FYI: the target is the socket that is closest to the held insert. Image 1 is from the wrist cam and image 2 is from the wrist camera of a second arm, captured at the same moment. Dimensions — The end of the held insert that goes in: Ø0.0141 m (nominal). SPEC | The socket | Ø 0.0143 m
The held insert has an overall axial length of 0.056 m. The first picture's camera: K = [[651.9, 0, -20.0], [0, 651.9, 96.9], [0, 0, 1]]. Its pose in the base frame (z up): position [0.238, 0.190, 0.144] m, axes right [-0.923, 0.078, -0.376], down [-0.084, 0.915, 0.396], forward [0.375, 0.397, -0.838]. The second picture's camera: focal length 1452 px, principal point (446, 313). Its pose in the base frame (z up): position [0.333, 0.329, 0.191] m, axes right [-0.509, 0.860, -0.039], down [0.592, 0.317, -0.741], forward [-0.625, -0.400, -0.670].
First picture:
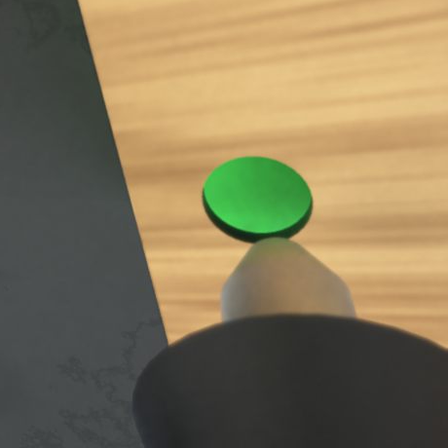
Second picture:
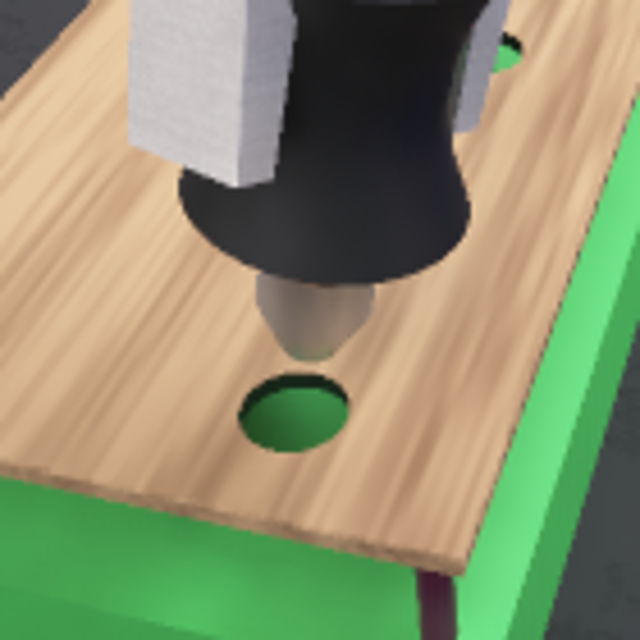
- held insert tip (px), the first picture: (276, 258)
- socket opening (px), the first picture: (255, 201)
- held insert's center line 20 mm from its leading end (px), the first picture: (301, 403)
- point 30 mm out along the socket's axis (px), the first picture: (249, 358)
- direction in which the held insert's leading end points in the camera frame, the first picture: [0.24, -0.53, 0.81]
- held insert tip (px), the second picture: (309, 343)
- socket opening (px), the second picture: (294, 411)
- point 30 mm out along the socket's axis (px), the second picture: (265, 227)
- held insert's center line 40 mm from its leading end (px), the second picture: (341, 61)
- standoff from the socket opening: 10.3 mm
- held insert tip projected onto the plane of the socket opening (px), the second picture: (317, 401)
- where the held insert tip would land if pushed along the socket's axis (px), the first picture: (276, 214)

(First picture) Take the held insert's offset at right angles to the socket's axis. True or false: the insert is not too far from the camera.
False

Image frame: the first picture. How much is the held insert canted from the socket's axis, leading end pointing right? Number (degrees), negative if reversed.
-7

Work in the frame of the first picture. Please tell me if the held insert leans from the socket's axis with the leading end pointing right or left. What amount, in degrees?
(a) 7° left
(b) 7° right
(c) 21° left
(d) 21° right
a

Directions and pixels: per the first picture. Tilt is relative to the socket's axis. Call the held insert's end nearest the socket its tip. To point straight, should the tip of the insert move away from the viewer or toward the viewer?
away
